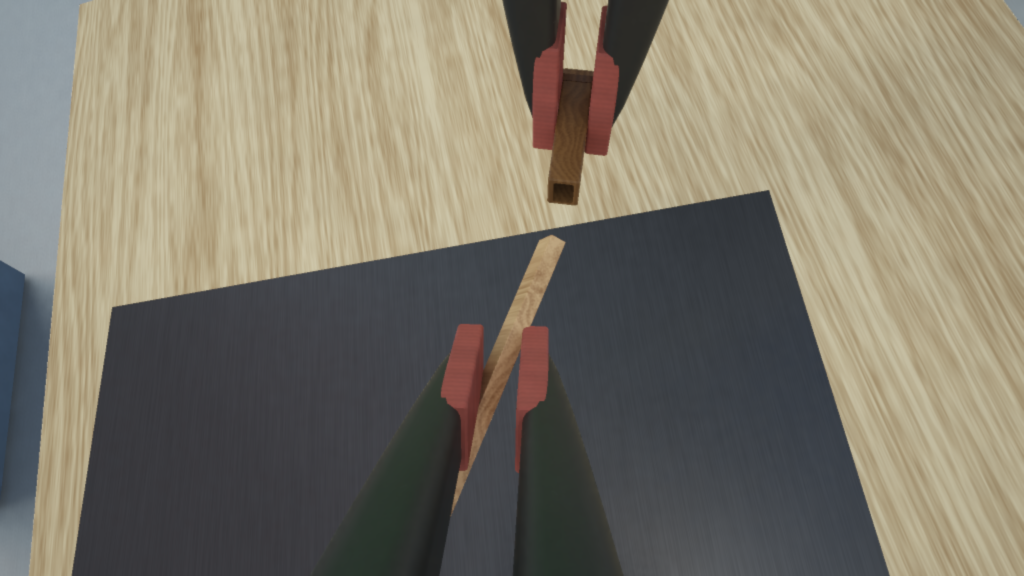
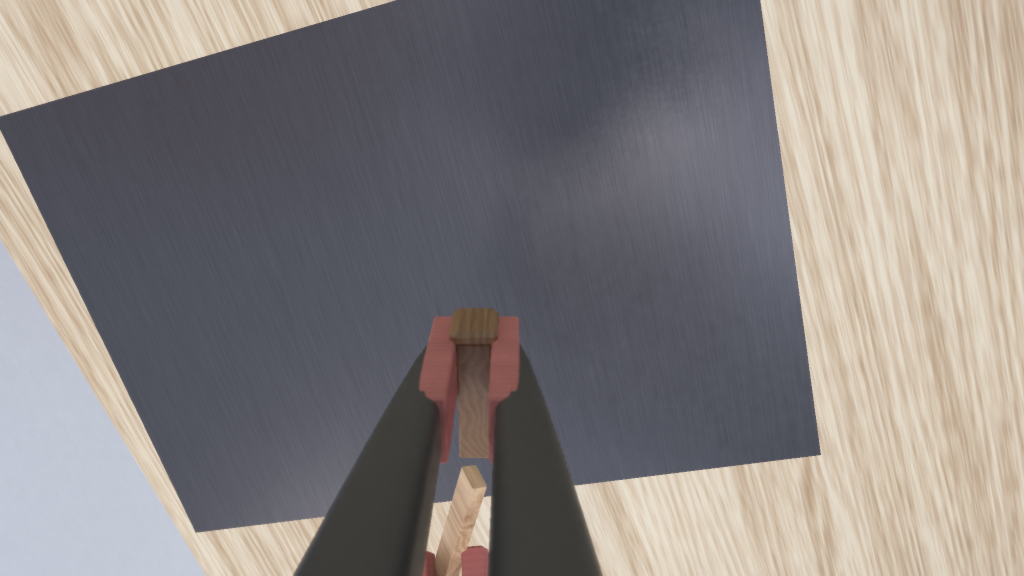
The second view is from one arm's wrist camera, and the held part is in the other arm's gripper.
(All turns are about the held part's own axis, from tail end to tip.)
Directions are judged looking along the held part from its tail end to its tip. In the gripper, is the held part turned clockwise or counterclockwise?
Clockwise
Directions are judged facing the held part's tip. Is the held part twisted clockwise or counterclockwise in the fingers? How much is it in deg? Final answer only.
Counterclockwise, 25°
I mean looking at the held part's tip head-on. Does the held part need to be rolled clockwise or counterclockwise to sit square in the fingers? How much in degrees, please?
Clockwise, 25°
